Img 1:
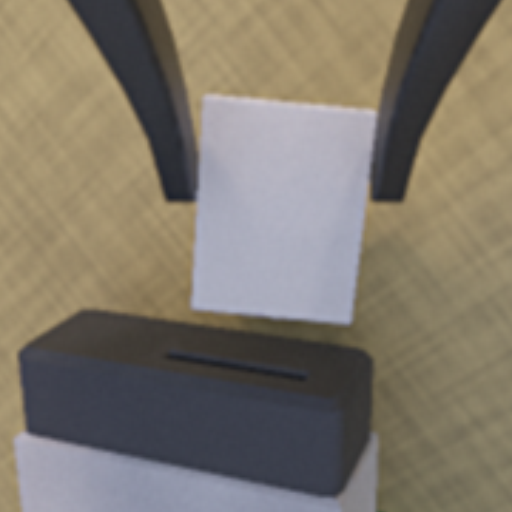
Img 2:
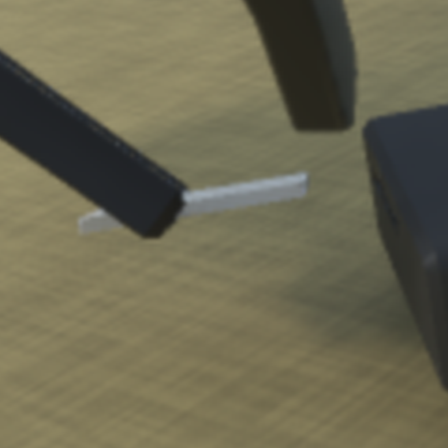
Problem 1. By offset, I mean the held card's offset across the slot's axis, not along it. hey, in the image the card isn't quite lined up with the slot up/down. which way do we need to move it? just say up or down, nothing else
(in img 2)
down

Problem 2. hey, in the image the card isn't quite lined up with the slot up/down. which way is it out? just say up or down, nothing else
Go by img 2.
up

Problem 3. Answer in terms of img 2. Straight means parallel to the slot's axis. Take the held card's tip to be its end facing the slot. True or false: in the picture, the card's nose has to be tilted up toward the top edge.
True

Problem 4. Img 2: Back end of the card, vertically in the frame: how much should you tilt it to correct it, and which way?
1.6°, down

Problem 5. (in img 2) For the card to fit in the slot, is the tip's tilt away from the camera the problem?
No

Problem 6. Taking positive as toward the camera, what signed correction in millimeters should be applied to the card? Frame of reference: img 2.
+6.0 mm
